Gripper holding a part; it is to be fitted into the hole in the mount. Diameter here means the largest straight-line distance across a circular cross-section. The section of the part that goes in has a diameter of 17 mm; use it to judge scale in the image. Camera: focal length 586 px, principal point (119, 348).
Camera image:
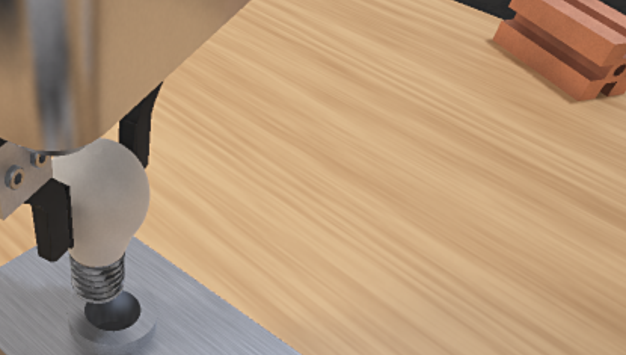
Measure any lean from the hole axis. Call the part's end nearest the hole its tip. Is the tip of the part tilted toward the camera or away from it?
away
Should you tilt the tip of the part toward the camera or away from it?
toward
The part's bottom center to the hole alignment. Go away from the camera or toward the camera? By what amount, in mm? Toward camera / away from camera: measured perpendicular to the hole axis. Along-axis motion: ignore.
Toward, 2.4 mm
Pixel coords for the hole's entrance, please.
(112, 309)
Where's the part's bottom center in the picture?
(97, 284)
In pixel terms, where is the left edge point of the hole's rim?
(84, 310)
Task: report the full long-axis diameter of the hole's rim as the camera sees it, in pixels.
56 px
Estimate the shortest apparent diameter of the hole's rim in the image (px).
42 px
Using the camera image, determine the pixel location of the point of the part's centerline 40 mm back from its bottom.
(95, 181)
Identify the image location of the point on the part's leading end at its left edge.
(73, 285)
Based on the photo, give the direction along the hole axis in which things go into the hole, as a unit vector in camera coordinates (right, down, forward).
[0.00, 0.61, 0.79]
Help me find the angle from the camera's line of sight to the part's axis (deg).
42.0°
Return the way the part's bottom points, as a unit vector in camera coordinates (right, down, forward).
[-0.01, 0.58, 0.81]
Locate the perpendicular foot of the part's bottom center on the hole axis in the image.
(112, 289)
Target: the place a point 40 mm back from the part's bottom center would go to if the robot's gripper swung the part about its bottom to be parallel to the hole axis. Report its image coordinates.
(93, 178)
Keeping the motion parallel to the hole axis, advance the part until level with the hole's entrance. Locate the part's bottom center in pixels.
(98, 304)
